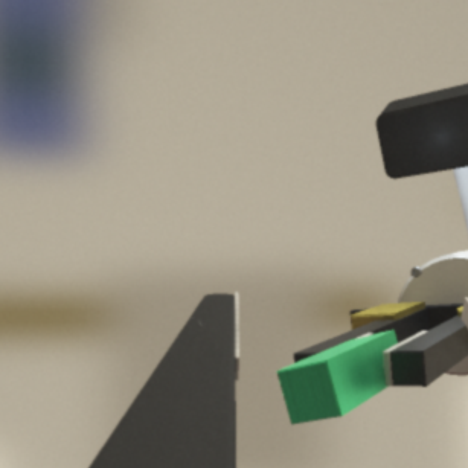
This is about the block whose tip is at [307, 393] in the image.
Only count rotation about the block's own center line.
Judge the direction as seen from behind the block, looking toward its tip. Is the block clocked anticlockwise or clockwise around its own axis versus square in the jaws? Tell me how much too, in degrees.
Clockwise, 11°
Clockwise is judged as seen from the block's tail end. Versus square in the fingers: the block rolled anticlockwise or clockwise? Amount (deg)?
Clockwise, 11°
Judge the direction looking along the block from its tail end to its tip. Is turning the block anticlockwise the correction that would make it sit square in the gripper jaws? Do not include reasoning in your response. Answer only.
Yes
